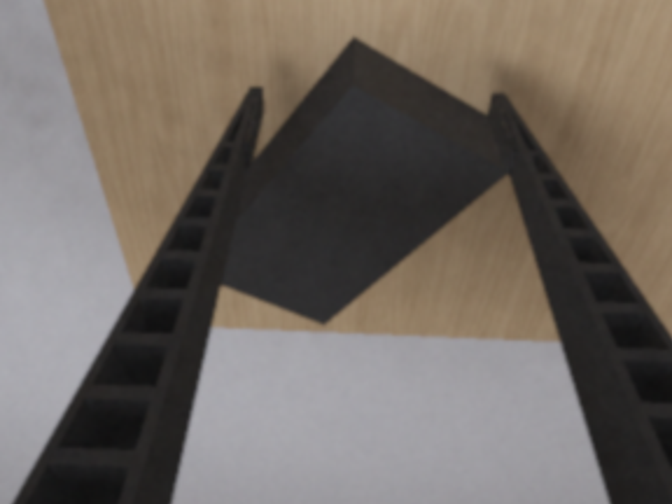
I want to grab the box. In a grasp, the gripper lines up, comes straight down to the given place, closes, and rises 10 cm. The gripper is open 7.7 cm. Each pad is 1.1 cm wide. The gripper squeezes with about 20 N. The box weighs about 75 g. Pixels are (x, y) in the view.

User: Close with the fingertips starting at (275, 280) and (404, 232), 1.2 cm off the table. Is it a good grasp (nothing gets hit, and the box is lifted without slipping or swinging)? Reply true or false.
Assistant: false
